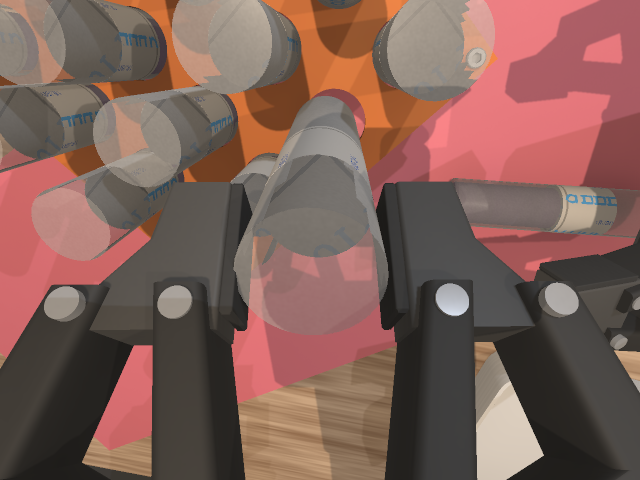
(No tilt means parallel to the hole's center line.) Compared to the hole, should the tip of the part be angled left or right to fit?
Right.
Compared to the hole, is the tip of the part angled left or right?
Left.
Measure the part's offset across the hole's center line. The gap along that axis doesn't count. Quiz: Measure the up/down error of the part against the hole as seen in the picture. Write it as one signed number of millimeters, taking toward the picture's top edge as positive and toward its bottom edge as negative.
-2 mm
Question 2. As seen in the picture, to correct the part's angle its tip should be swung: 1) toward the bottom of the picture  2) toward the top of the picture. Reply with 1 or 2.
1
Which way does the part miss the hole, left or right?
left
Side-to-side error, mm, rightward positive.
-3 mm
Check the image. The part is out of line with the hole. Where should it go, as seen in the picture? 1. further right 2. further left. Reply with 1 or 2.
1
